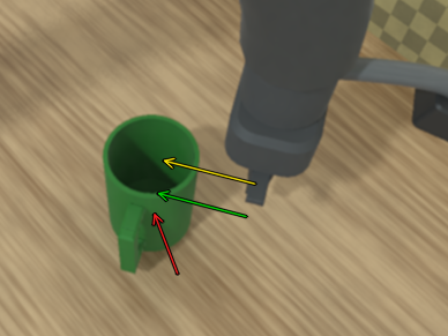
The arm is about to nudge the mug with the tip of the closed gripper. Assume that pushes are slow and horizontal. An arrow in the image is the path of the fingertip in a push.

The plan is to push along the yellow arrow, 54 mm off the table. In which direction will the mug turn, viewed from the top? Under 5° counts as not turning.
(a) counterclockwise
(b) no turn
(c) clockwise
a
